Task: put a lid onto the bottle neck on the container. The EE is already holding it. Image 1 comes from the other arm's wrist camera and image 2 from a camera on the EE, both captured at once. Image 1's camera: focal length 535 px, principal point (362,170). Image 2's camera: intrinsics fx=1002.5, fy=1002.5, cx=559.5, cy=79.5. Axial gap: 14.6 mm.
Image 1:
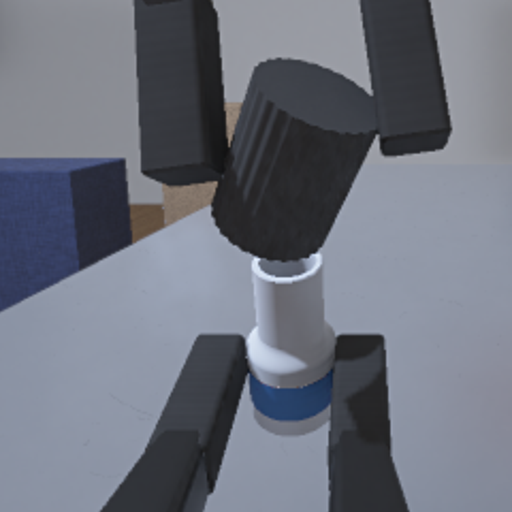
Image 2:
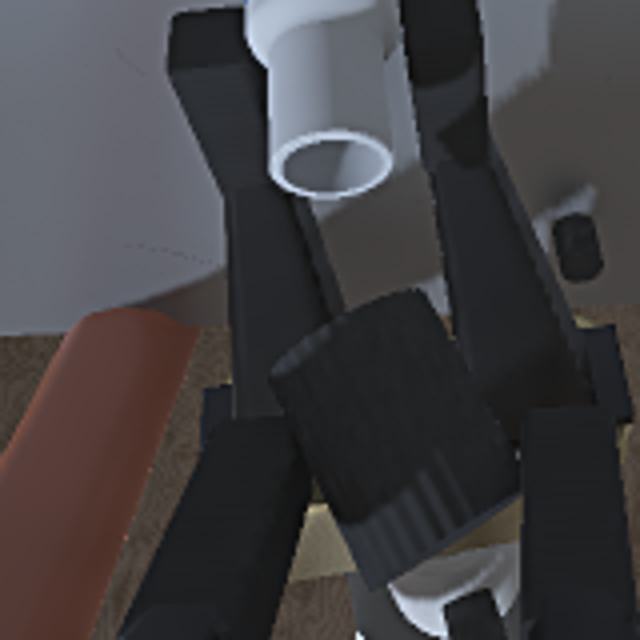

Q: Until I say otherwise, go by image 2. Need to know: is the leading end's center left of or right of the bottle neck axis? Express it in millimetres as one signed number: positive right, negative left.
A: 0.7

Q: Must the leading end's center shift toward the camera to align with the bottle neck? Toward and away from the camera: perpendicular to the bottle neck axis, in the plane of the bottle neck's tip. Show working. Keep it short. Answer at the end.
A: Image 2: leading end at (349,337), bottle neck at (332,167)
Image 1: leading end at (270,218), bottle neck at (287,261)
Let g be the gap along the axis, d the offset away from image 2's camera, and s the offset to the right in image 2
s ≈ 0.7 mm
In image 2 it looks 18.1 mm out along the axis: 0.84 g + 0.54 d = 18.1
In image 1 it looks 6.7 mm out along the axis: 0.85 g - 0.51 d - 0.15 s = 6.7
Solving: g = 14.5 mm, d = 10.9 mm
Answer: yes

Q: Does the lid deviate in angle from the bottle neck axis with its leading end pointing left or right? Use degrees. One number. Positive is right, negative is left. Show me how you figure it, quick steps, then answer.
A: Leading end at (349,337)
20 mm back along its center line: (440,511)
If it were straight, that would be at (362,536)
The difference has a component of 81.2 px right
At about 10.53 px/mm, that's 81.2 / 10.53 = 7.7 mm
Its back end leans asin(7.7 / 20) = 23° that way, so its leading end points left
Answer: -23

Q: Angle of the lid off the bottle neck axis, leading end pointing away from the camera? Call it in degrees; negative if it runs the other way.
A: -8
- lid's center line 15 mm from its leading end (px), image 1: (301,140)
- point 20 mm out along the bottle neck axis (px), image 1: (282,159)
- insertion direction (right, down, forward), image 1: [-0.01, 0.92, 0.39]
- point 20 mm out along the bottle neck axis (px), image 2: (343,345)
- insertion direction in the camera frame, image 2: [-0.18, -0.79, 0.58]
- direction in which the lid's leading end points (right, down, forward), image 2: [-0.52, -0.78, 0.35]
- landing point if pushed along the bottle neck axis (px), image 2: (342,217)
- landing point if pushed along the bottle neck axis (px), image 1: (275,296)

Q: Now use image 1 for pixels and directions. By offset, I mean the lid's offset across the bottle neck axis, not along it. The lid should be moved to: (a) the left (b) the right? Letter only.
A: b

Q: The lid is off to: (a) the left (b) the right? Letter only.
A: a

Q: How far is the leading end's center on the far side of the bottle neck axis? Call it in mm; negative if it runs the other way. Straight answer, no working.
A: -10.5

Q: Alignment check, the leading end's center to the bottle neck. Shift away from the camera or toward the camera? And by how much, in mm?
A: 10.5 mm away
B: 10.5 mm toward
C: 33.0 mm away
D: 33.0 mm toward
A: A
